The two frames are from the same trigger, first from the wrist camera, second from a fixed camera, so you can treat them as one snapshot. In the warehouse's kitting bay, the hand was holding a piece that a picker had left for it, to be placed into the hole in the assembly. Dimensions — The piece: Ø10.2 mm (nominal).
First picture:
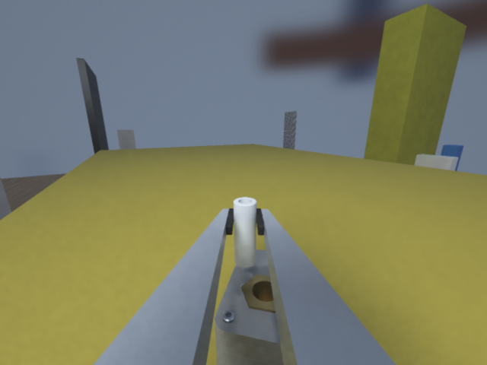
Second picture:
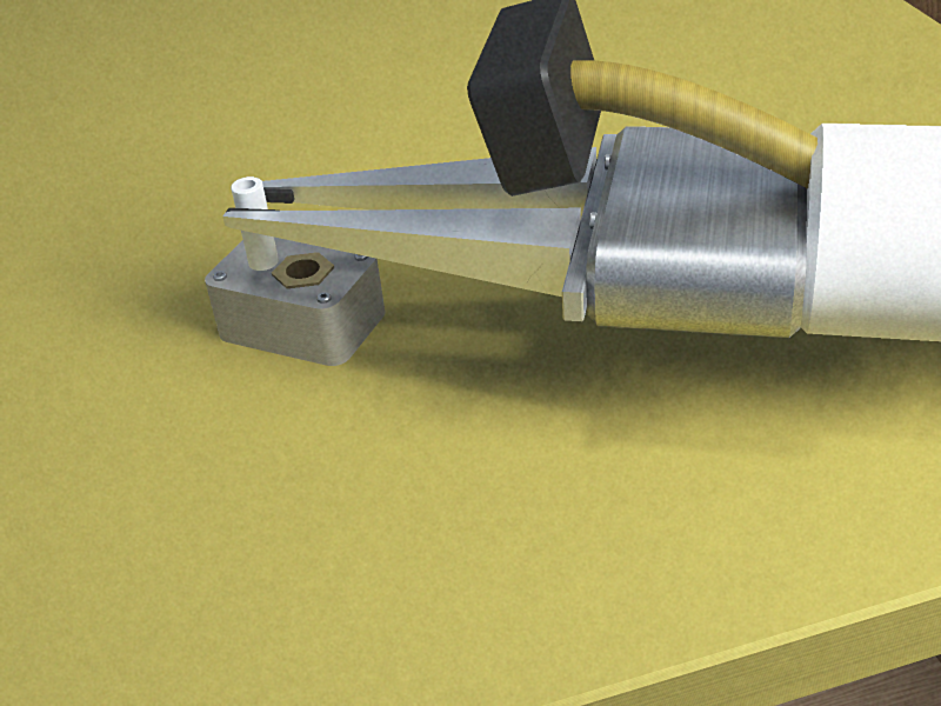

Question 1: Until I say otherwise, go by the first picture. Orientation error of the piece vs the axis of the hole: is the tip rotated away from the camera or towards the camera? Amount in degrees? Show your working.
Tip at (245, 260)
30 mm back along its center line: (245, 201)
If it were straight, that would be at (245, 201)
The difference has a component of 0.0 px towards the camera
At about 0.81 px/mm, that's 0.0 / 0.81 = 0.0 mm
Its back end leans asin(0.0 / 30) = 0° that way
So: 0°
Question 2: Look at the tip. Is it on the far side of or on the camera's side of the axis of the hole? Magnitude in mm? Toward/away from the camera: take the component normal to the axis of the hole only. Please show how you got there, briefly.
The first picture: tip at (245, 260), hole at (265, 290)
The second picture: tip at (263, 262), hole at (302, 268)
Let g be the gap along the axis, d the offset away from the first picture's camera, and s the offset to the right in the first picture
s ≈ -9.6 mm
In the first picture it looks 11.8 mm out along the axis: 0.73 g + 0.68 d + 0.04 s = 11.8
In the second picture it looks -12.4 mm across the axis (right is positive): -0.89 d + 0.46 s = -12.4
Solving: g = 8.3 mm, d = 9.0 mm
So: far side, 9.0 mm
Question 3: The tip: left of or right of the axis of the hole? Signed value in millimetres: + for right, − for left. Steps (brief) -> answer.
Tip at (245, 260), hole at (265, 290)
Gap along the axis ≈ 8.4 mm
Pushed straight in, it lands at (245, 275)
Its miss has a component of 20.6 px left
Scale that way ≈ 2.15 px/mm
Offset = 20.6 / 2.15 = 9.6 mm
So: -9.6
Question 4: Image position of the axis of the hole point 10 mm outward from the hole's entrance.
(266, 271)
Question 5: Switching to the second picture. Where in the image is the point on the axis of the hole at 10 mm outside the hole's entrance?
(297, 244)
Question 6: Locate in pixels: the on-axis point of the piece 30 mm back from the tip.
(246, 185)
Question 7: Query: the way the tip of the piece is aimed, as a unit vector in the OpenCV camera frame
[0.08, 0.78, 0.62]
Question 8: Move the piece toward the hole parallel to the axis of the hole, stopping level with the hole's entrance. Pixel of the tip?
(268, 282)
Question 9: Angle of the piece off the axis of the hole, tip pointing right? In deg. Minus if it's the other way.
0
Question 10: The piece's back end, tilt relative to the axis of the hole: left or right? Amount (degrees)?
0°
